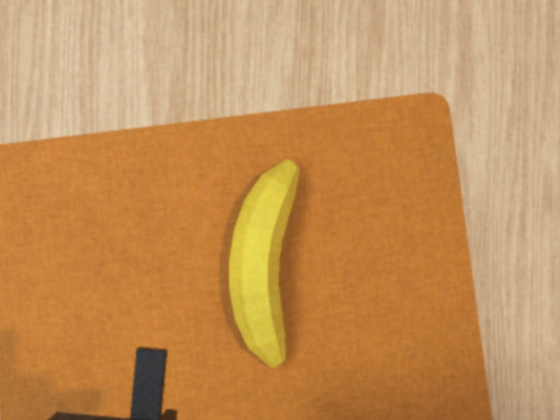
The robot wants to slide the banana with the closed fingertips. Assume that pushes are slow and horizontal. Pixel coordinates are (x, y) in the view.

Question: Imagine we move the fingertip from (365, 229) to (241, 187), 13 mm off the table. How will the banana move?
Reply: It slides, and turns counterclockwise by about 30° (seen from above).
